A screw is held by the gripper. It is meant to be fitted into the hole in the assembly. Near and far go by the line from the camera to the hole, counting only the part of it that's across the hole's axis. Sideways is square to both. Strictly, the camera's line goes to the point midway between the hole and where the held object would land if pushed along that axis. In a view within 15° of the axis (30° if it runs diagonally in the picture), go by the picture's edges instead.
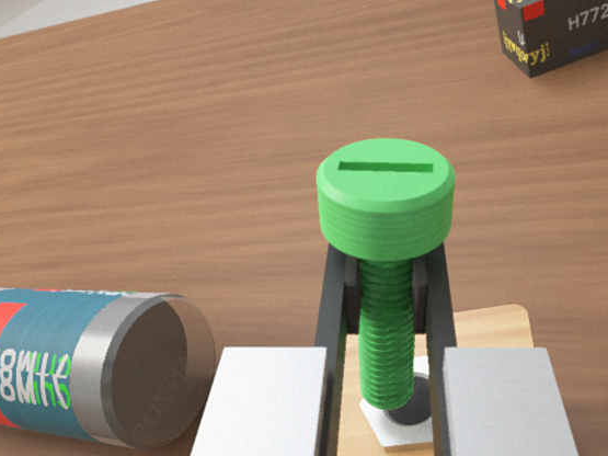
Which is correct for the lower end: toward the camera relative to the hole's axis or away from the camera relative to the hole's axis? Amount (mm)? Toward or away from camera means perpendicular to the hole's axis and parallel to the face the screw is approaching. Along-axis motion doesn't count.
Away, 2.2 mm
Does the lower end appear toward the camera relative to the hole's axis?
No
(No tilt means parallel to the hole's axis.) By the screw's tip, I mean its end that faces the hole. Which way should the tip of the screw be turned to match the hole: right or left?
Right
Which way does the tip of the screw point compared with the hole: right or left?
Left
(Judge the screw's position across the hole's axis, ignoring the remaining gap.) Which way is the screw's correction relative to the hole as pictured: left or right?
Right
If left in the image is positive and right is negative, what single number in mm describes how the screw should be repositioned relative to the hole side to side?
-4.0 mm
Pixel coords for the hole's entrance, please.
(411, 398)
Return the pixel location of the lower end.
(386, 389)
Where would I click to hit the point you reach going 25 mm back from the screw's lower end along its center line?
(386, 306)
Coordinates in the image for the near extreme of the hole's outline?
(422, 419)
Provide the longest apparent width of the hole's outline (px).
55 px
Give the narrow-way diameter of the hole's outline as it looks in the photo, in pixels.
47 px
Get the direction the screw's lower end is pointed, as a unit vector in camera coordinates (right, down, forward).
[0.00, 0.81, 0.58]
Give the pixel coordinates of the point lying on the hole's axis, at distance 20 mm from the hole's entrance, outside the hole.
(386, 345)
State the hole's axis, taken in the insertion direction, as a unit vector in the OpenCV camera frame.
[0.28, 0.73, 0.63]
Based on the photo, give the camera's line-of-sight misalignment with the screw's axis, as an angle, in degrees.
38 degrees
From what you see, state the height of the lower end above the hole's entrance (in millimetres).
4.2 mm
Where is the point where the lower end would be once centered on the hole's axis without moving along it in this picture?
(406, 387)
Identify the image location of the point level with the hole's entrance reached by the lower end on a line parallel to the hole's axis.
(391, 399)
